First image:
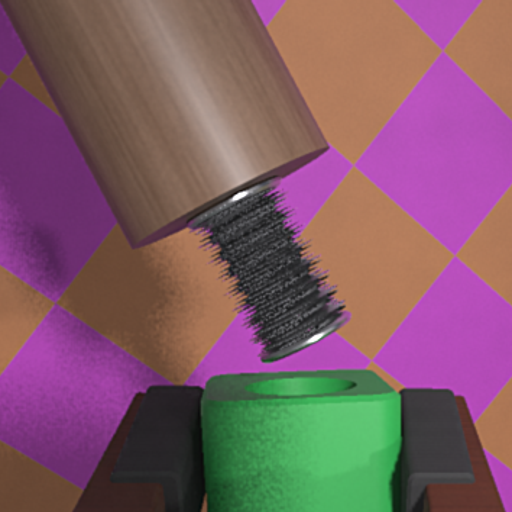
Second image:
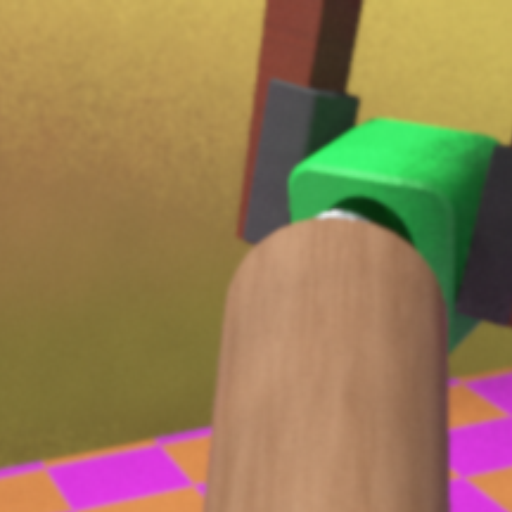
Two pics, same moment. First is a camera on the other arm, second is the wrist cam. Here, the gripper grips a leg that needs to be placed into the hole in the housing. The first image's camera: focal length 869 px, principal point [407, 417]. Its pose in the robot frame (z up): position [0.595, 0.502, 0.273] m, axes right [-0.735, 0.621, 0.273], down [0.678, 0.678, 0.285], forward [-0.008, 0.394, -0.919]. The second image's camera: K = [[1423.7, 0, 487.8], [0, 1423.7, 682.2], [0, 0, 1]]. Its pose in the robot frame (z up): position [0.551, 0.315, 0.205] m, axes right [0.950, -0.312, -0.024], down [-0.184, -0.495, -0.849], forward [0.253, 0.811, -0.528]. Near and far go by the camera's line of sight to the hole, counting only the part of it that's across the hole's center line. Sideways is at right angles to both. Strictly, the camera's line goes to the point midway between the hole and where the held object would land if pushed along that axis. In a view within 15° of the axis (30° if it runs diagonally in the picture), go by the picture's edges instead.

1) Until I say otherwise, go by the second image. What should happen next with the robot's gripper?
Tilt the leg's tail end 18° toward the top of the picture and 20° to the far side, pivoting on its tip. Shift the leg 1.6 mm toward the bottom of the picture. Then slide it straight in.
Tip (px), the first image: [307, 340]
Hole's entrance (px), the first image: [300, 385]
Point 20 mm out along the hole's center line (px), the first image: [296, 253]
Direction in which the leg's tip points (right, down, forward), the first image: [0.45, 0.86, 0.24]
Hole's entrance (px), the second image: [367, 249]
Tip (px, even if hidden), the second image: [340, 257]
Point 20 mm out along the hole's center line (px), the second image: [308, 297]
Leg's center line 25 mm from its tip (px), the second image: [337, 330]
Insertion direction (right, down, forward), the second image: [0.39, -0.58, 0.71]
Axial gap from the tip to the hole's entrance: 7.0 mm
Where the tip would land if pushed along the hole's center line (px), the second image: [360, 241]
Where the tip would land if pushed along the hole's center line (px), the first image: [309, 386]
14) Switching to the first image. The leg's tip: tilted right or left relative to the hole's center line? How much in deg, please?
26° right
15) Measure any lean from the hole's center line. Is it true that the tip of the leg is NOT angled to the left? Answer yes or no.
yes
